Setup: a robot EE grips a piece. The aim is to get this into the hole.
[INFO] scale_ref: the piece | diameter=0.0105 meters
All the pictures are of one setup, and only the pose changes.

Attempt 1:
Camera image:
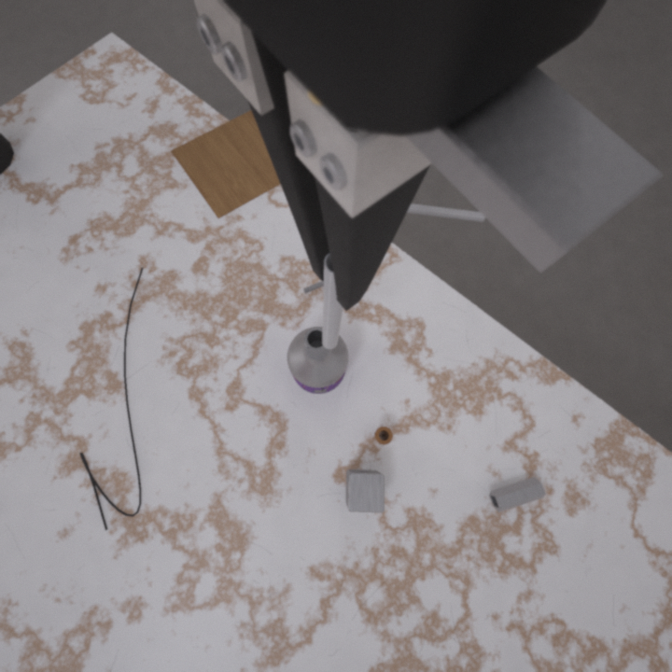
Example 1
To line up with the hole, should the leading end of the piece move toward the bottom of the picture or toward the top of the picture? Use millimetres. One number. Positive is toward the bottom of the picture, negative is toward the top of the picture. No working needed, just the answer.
-8
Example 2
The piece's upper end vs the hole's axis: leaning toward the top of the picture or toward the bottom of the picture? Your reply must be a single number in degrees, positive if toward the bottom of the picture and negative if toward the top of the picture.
-1
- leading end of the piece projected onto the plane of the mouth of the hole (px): (329, 349)
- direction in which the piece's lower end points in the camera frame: [-0.04, 0.30, 0.95]

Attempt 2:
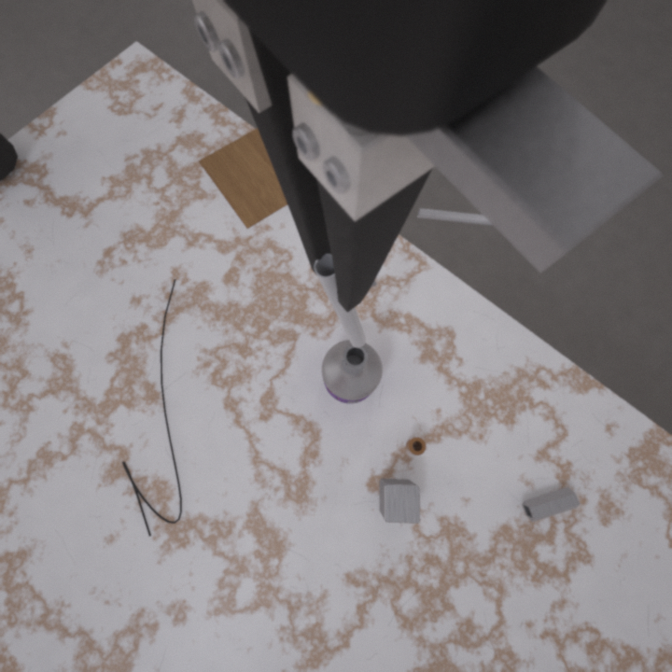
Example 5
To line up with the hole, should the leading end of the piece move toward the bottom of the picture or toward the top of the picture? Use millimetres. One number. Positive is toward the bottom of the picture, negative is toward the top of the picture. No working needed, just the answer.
5
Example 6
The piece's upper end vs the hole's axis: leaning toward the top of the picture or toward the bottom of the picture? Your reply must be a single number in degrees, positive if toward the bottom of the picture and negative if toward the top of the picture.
-2
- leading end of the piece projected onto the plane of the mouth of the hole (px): (355, 349)
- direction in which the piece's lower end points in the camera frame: [0.17, 0.28, 0.95]

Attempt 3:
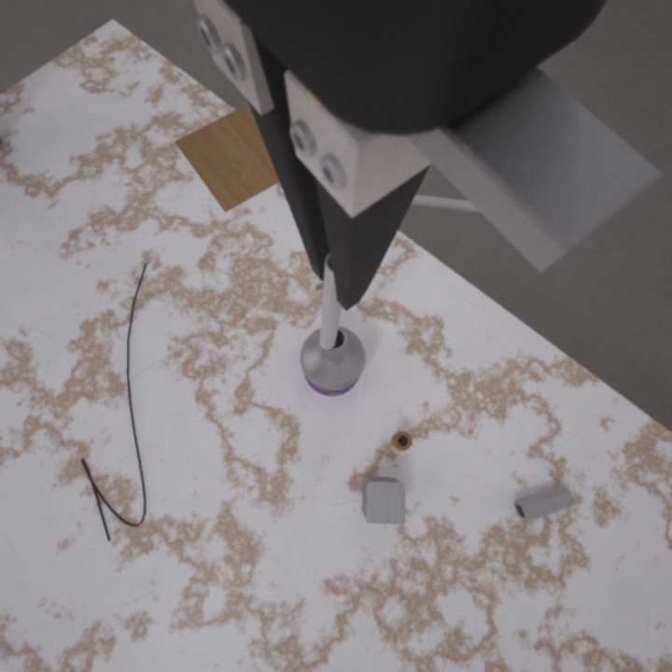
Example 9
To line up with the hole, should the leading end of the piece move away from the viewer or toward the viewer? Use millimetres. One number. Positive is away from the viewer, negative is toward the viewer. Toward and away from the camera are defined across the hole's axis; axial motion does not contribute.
3
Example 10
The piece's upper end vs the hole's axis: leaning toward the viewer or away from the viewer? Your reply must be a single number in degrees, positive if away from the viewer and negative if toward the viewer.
2
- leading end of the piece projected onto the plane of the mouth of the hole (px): (327, 342)
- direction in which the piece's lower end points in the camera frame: [-0.06, 0.30, 0.95]

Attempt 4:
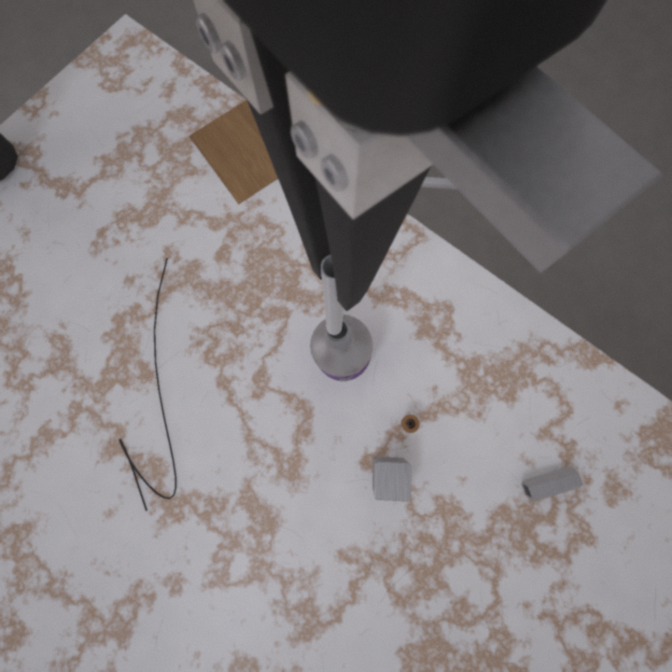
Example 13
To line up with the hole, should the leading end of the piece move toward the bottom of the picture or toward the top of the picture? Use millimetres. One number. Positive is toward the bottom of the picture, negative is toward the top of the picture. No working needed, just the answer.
-1
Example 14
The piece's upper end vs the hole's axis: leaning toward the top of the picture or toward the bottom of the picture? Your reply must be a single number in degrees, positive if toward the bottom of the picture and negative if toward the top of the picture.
1
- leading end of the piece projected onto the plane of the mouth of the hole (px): (335, 331)
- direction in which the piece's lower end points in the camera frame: [-0.01, 0.19, 0.98]

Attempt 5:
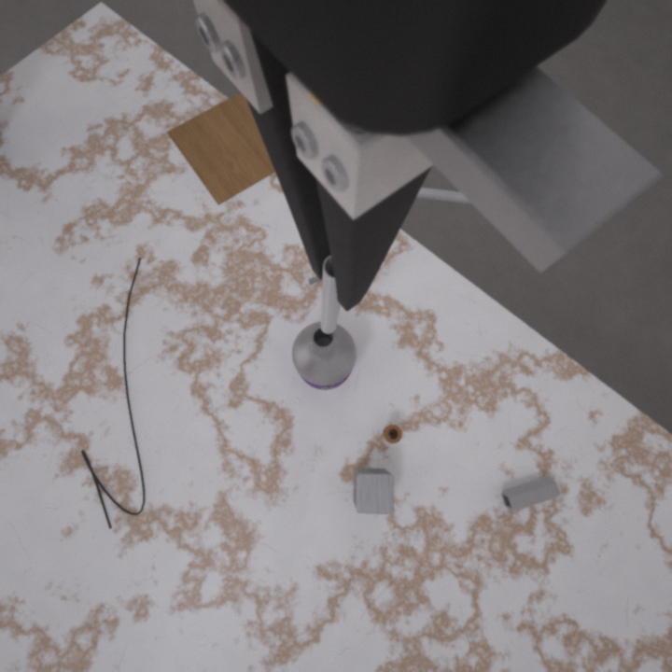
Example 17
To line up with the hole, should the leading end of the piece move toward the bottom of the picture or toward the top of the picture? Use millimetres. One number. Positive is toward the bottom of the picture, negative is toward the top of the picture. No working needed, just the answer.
6
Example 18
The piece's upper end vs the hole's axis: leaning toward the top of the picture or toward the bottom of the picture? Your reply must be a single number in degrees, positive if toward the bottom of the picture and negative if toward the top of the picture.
2
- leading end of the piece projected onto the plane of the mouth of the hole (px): (328, 328)
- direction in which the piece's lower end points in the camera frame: [-0.05, 0.19, 0.98]
